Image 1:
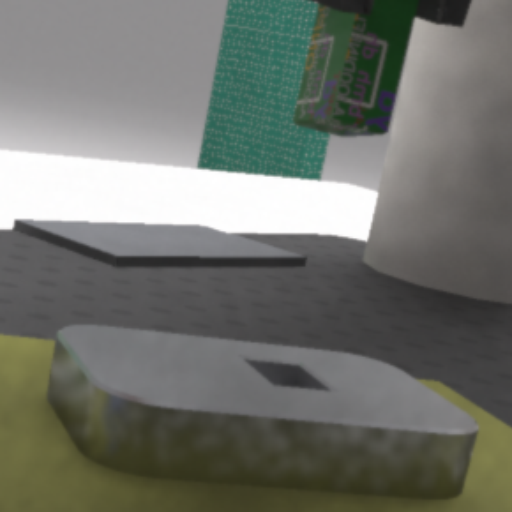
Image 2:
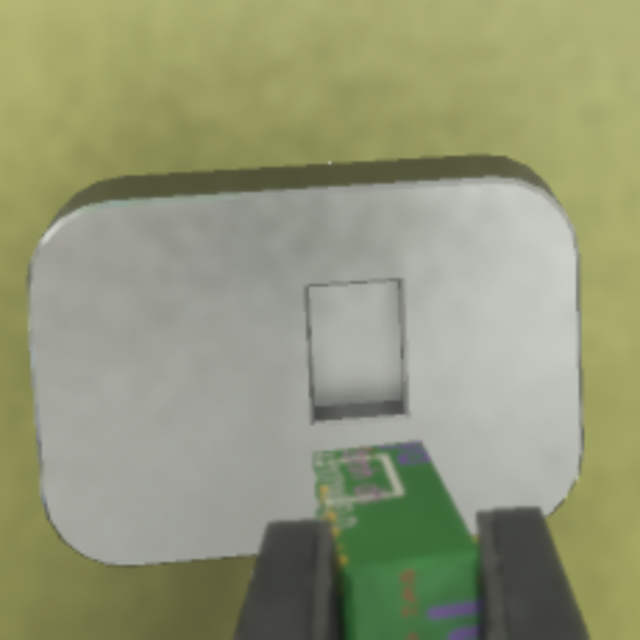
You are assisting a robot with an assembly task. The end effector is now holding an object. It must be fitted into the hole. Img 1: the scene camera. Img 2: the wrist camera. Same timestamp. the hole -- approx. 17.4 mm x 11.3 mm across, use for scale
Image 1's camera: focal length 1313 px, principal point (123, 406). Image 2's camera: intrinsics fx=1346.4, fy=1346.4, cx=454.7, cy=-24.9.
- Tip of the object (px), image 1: (338, 129)
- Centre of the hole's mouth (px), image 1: (287, 373)
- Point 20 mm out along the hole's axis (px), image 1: (311, 261)
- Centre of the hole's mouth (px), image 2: (357, 353)
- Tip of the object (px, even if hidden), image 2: (371, 532)
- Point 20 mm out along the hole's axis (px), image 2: (364, 424)
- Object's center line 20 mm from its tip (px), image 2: (402, 626)
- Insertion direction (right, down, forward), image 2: [-0.11, -0.11, 0.99]
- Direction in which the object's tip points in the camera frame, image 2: [-0.18, 0.04, 0.98]
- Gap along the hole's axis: 42.5 mm
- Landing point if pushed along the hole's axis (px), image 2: (354, 353)
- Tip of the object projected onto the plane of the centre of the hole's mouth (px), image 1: (285, 372)
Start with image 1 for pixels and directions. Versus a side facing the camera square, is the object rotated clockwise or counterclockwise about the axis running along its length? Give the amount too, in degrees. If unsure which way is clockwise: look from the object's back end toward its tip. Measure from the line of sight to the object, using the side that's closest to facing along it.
Counterclockwise, 24°
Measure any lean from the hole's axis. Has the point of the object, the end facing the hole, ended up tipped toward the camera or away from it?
Toward the camera
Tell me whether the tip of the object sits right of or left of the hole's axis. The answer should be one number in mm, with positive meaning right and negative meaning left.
-0.3
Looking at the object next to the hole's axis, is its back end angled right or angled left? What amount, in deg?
Right, 1°
